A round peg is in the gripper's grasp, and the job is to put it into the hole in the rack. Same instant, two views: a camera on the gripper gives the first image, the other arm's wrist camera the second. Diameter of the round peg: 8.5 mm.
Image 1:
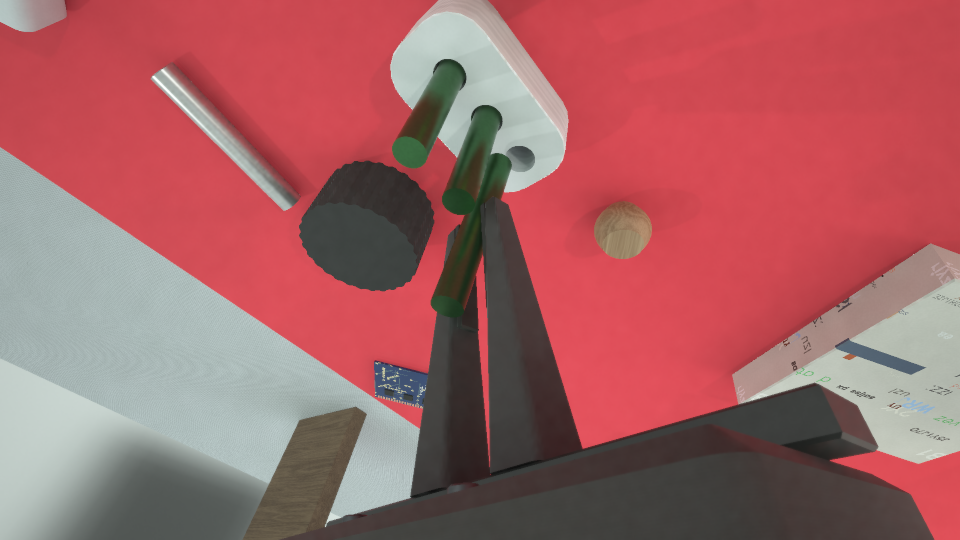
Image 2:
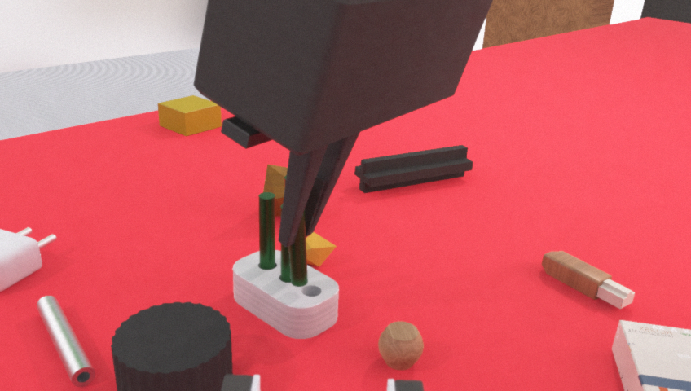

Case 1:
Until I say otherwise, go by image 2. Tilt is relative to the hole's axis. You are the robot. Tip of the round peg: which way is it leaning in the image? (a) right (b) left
a

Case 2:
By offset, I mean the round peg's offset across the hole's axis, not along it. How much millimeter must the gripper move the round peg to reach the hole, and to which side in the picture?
6 mm to the right

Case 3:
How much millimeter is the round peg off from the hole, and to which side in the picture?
6 mm to the left

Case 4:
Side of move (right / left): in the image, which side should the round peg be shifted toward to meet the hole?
Right

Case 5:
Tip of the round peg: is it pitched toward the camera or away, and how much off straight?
Away, 3°

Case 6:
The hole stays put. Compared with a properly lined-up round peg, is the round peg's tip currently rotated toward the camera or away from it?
The tip is rotated 3° away from the camera.
